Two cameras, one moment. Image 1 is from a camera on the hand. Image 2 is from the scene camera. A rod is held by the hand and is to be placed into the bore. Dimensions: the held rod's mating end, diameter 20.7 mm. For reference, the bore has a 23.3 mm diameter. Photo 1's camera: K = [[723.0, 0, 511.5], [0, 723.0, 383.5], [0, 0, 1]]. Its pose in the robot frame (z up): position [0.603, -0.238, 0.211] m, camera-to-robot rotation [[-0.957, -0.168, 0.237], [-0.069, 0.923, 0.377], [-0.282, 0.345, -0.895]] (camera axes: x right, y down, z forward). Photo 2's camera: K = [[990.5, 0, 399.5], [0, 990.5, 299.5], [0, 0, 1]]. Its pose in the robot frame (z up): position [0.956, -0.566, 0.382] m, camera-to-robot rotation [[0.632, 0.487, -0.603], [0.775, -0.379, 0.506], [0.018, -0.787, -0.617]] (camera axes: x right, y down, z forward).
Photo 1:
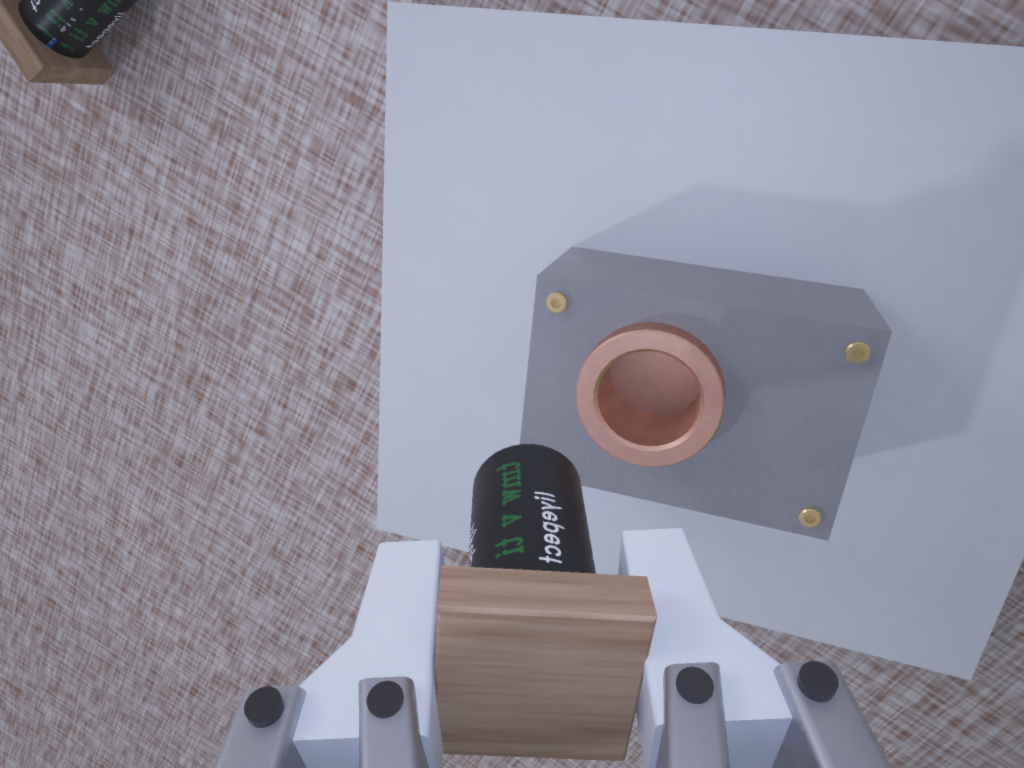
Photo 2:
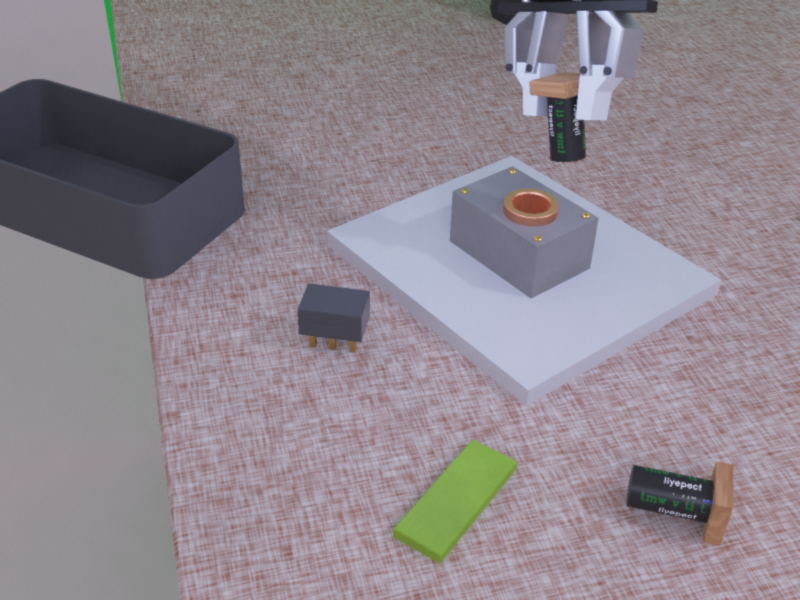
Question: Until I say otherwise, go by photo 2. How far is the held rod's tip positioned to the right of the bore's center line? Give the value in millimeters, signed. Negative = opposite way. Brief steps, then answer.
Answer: Tip at (568, 157), bore at (531, 202)
Gap along the axis ≈ 37.1 mm
Pushed straight in, it lands at (560, 211)
Its miss has a component of 30.0 px right
Scale that way ≈ 1.66 px/mm
Offset = 30.0 / 1.66 = 18.1 mm
So: 18.1
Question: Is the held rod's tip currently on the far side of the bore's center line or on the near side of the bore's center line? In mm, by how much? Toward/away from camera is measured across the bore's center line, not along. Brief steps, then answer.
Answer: Photo 2: tip at (568, 157), bore at (531, 202)
Photo 1: tip at (527, 490), bore at (647, 401)
Let g be the gap along the axis, d the offset away from photo 2's camera, and s the offset to the right in photo 2
s ≈ 18.1 mm
In photo 2 it looks 28.1 mm out along the axis: 0.85 g + 0.53 d - 0.01 s = 28.1
In photo 1 it looks -16.6 mm across the axis (right is positive): 0.74 d - 0.67 s = -16.6
Solving: g = 37.0 mm, d = -6.0 mm
So: 6.0 mm to the near side
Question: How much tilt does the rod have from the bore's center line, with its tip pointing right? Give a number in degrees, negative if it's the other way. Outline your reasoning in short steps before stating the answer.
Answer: Tip at (568, 157)
30 mm back along its center line: (565, 106)
If it were straight, that would be at (574, 110)
The difference has a component of 9.5 px left
At about 1.79 px/mm, that's 9.5 / 1.79 = 5.3 mm
Its back end leans asin(5.3 / 30) = 10° that way, so its tip points right
So: 10
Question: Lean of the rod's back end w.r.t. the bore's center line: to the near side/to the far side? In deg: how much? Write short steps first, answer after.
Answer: If it were straight, the rod would be seen about 61° from end-on
It's seen about 76° from end-on
Its back end leans 76 - 61 = 15° to the far side, so its tip points to the near side
So: 15 degrees to the far side
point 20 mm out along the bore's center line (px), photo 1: (636, 437)
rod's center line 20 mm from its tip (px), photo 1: (530, 560)
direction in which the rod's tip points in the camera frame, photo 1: [-0.01, -0.45, 0.89]
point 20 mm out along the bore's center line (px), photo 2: (534, 174)
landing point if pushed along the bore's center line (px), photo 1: (568, 415)
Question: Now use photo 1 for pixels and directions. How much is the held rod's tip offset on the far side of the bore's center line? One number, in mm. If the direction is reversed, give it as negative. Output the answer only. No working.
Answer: 11.3
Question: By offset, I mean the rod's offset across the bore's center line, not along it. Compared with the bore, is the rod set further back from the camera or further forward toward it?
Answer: Further back
